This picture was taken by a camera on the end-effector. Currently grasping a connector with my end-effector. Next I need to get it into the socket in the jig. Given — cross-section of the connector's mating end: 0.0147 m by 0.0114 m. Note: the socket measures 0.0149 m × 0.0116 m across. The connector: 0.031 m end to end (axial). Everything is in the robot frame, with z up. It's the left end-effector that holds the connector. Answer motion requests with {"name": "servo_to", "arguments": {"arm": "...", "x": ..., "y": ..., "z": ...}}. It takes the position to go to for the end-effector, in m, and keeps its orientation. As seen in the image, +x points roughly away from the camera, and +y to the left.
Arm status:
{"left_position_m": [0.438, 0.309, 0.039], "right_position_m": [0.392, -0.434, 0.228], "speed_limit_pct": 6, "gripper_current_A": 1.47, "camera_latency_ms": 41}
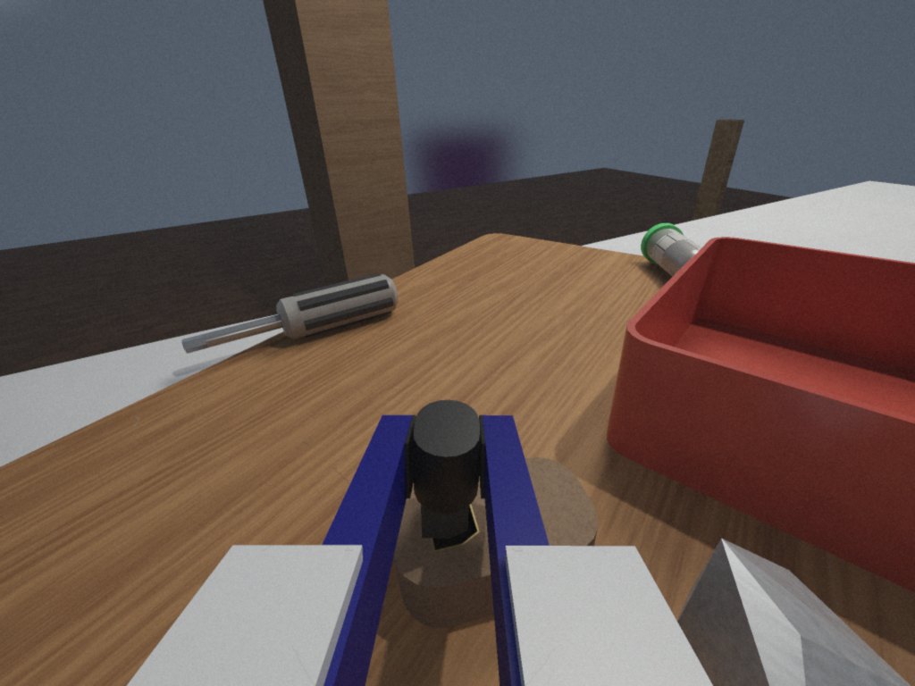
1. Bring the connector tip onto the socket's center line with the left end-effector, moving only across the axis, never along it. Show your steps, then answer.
Now at [0.438, 0.309, 0.039]
Move by [-0.001, -0.001, 0.000]
x: 0.438 - 0.001 = 0.437
y: 0.309 - 0.001 = 0.308
z: 0.039 + 0.000 = 0.039
=> {"name": "servo_to", "arguments": {"arm": "left", "x": 0.437, "y": 0.308, "z": 0.039}}
